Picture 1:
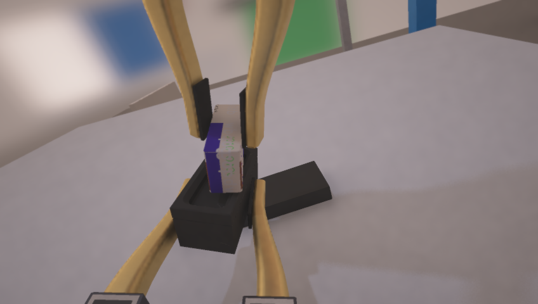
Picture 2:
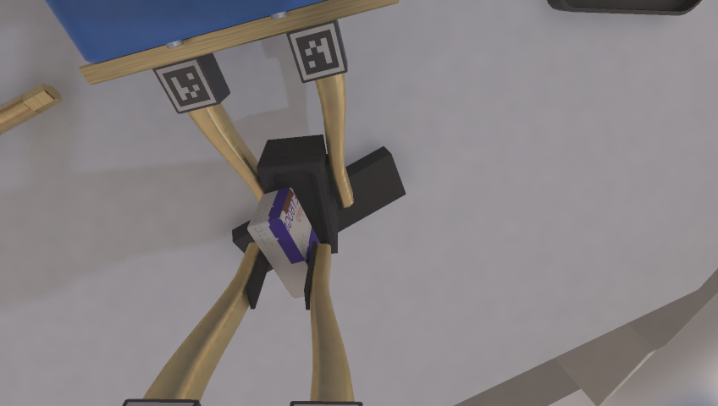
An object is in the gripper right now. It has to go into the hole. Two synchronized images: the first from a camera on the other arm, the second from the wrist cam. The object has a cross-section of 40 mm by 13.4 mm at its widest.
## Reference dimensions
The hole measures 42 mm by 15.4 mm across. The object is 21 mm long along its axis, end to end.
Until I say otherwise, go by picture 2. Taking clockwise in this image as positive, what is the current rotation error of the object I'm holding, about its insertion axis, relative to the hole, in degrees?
-12.8°
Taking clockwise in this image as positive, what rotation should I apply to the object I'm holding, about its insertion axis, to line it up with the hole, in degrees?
+12.8°
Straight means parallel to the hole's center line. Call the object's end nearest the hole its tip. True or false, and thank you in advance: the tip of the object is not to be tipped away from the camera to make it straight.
True
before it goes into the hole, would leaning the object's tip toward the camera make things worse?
no
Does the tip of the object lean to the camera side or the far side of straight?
It leans to the far side, by 3.6°.
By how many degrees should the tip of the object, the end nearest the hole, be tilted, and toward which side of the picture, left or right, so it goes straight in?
3.1° to the left
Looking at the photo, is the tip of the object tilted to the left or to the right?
To the right.
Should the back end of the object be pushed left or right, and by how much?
Right, 3.1°
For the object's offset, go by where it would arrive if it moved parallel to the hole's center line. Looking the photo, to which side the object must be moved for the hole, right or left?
Right
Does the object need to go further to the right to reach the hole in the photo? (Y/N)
Y
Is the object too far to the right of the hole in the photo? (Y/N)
N
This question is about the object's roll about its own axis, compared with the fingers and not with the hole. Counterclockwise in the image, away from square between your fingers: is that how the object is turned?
Yes
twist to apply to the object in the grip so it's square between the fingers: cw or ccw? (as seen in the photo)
cw
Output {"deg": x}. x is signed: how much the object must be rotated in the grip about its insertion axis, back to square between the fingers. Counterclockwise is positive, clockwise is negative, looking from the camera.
{"deg": -19.5}
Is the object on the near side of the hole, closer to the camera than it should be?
No
